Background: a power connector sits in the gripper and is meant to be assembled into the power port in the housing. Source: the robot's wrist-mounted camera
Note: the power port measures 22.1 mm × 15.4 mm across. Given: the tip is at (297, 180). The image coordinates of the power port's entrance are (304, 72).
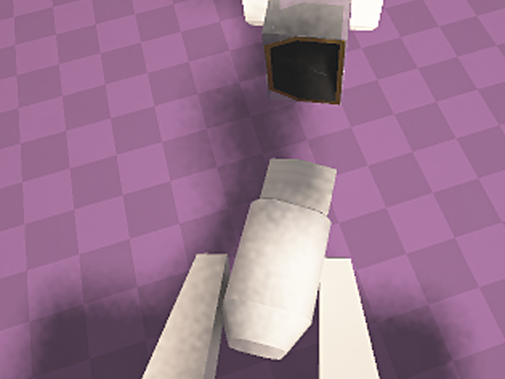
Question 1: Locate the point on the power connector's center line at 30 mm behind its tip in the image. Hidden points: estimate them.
(266, 306)
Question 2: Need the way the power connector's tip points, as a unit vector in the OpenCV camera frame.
[0.21, -0.84, 0.50]
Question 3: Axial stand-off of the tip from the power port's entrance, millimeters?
21 mm
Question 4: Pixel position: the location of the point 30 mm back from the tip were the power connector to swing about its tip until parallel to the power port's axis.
(280, 309)
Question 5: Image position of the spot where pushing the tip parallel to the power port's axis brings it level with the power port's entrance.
(307, 105)
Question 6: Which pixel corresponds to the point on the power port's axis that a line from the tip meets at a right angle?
(293, 151)
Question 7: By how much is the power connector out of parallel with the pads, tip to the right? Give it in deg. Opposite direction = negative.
10
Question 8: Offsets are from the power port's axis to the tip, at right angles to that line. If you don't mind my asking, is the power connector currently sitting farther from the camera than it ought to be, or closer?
farther
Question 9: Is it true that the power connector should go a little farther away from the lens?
No
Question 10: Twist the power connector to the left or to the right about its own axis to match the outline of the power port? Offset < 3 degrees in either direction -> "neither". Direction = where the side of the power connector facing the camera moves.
Left
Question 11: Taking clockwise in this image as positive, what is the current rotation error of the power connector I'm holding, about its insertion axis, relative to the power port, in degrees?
+10°
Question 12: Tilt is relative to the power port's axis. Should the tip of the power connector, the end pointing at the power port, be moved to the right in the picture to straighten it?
No
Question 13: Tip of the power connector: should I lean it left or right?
Left.
